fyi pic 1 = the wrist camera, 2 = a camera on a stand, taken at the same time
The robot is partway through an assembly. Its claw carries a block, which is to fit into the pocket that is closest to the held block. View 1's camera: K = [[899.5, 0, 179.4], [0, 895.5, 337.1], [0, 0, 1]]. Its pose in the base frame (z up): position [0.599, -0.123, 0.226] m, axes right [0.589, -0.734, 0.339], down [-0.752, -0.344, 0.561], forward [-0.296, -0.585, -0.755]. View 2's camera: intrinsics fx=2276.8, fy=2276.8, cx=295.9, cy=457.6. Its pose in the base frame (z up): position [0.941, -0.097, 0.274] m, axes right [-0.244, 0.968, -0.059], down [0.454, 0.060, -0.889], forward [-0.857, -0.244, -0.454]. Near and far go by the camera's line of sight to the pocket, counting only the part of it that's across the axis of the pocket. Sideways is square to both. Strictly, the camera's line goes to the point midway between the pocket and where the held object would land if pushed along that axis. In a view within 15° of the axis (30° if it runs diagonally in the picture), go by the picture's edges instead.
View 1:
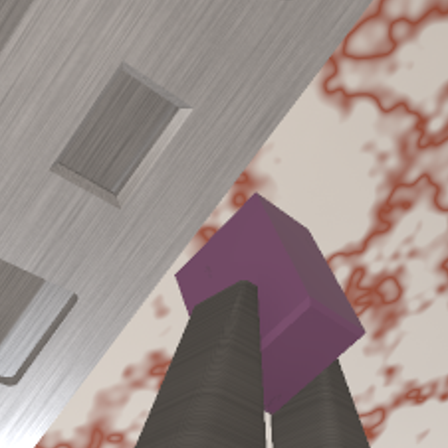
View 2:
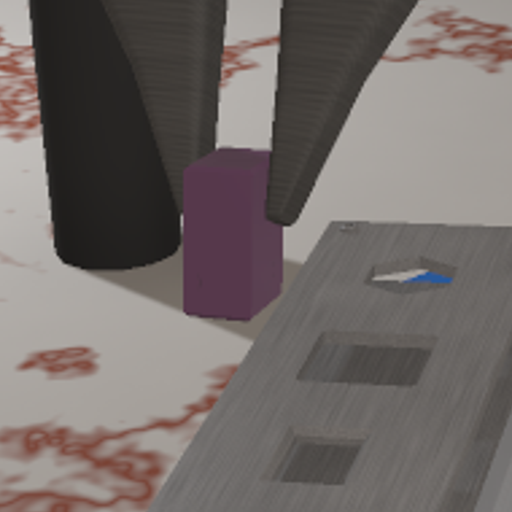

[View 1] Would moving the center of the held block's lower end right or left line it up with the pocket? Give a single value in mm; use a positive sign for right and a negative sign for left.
-4.5

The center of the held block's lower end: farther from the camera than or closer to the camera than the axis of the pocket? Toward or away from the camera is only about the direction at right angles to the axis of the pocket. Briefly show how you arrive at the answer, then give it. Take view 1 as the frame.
View 1: leading end at (240, 249), pocket at (121, 138)
View 2: leading end at (233, 307), pocket at (317, 454)
Let g be the gap along the axis, d the offset away from view 1's camera, and s the offset to the right in view 1
s ≈ 4.5 mm
In view 1 it looks 25.8 mm out along the axis: 0.48 g + 0.88 d - 0.02 s = 25.8
In view 2 it looks 28.0 mm out along the axis: 0.89 g + 0.25 d - 0.38 s = 28.0
Solving: g = 29.7 mm, d = 13.2 mm
Final answer: Farther

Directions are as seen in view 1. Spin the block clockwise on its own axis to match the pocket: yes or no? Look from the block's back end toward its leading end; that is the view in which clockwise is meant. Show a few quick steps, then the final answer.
Across its leading end, its midline runs from (204, 285) to (277, 211)
Matched to the pocket, that would run from (205, 285) to (276, 210)
So it's rolled about 2° clockwise
Final answer: No

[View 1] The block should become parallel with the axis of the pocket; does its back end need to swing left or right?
Right
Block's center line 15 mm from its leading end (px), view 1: (265, 306)
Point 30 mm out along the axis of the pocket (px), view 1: (177, 214)
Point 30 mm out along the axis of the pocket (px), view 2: (308, 308)
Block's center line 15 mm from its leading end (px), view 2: (234, 227)
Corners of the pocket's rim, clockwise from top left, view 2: (295, 428), (364, 432), (340, 481), (268, 476)
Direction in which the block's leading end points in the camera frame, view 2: [-0.02, 0.95, 0.33]
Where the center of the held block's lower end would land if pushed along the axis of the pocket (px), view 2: (244, 449)
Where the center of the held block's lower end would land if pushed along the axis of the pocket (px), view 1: (179, 173)

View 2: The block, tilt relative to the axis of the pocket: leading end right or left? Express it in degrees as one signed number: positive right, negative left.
-5

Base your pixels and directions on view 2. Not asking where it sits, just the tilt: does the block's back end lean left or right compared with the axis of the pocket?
Right
